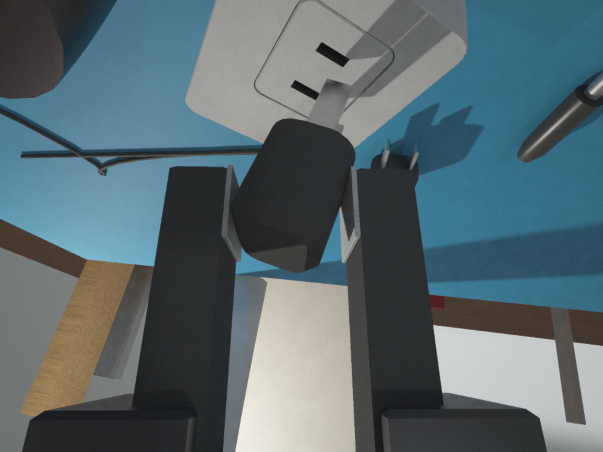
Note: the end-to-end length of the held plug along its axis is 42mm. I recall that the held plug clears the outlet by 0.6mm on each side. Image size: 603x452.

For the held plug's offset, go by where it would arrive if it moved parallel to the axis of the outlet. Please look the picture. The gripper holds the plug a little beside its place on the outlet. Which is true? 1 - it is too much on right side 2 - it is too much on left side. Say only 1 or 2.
1
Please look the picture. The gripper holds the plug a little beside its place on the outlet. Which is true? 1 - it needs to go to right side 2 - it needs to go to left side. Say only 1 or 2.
2
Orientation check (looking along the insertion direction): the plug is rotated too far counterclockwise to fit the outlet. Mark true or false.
True
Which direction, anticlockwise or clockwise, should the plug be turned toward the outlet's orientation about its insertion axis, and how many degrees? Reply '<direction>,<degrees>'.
clockwise,27
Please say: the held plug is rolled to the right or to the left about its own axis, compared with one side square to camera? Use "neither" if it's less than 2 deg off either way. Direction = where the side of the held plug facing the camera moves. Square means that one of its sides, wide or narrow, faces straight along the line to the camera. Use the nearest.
left
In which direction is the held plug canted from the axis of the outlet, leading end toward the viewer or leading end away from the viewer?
away
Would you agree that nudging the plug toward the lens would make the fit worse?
No
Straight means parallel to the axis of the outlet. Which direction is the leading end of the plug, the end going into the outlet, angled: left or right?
right
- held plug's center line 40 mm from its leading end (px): [276, 239]
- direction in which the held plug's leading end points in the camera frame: [0.34, -0.83, 0.45]
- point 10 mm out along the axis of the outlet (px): [312, 105]
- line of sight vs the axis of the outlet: 42 deg
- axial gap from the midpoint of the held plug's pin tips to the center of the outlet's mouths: 3.4 mm
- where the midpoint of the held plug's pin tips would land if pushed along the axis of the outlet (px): [337, 94]
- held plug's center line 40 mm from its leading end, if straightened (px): [312, 253]
